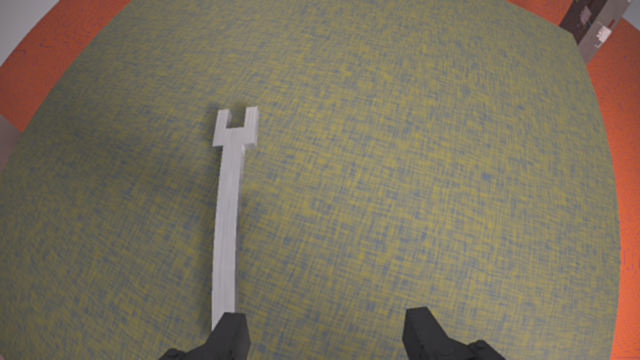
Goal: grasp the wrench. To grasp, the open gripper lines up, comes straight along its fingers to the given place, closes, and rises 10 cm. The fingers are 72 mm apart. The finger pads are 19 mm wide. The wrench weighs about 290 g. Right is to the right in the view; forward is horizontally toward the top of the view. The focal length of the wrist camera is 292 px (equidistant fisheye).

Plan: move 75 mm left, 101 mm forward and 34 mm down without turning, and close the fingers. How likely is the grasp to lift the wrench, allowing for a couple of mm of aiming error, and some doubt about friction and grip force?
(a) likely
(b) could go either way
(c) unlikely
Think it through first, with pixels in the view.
Open fingertips: (172, 168) and (267, 164)
Their height above the table: 39 mm
Way in: clear.
Between the pads: nothing. They close 29 mm short of it.
Answer: c
